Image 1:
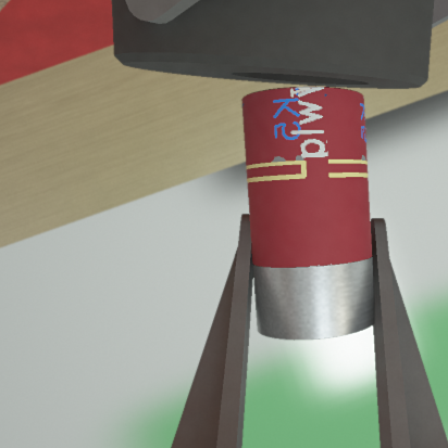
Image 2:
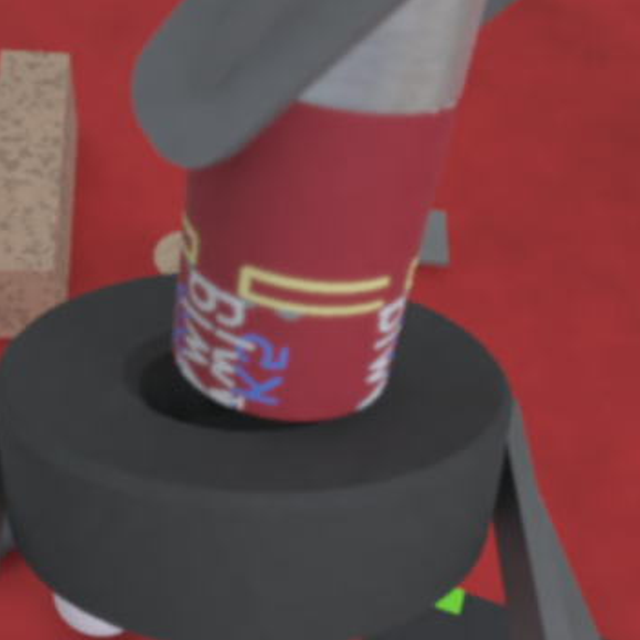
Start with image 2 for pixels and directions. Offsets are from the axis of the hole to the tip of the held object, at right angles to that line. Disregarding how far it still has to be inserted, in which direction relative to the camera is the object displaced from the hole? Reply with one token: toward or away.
toward
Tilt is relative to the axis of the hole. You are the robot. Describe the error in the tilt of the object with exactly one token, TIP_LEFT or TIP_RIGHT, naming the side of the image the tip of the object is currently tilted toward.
TIP_LEFT
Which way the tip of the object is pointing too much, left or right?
It points too much to the left.
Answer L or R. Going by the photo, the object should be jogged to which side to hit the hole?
L
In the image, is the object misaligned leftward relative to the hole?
No
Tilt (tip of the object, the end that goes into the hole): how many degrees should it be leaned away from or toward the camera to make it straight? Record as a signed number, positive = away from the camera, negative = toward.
-9°
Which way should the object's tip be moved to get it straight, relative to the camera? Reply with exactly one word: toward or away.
toward
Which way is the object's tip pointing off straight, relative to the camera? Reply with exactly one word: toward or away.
away
